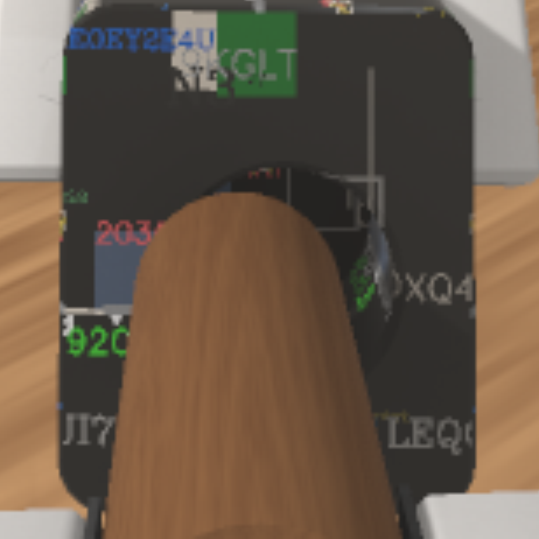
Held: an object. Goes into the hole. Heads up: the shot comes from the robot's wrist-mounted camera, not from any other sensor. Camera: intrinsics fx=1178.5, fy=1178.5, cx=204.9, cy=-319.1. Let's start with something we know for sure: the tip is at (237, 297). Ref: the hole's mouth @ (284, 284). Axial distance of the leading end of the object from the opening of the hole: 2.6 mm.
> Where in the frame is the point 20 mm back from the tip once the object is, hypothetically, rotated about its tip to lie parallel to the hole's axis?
(242, 384)

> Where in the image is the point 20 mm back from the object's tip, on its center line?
(242, 385)

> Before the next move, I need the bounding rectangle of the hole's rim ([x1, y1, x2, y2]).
[173, 172, 394, 398]

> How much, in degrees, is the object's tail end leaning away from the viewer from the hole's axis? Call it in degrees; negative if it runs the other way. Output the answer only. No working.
1

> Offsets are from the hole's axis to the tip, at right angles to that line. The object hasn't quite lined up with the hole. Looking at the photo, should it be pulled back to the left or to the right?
It should be pulled back to the right.

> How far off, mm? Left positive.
6.0 mm

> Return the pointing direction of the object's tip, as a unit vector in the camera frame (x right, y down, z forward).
[0.00, 0.04, 1.00]

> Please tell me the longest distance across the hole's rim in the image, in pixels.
228

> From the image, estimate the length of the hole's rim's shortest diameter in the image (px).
221
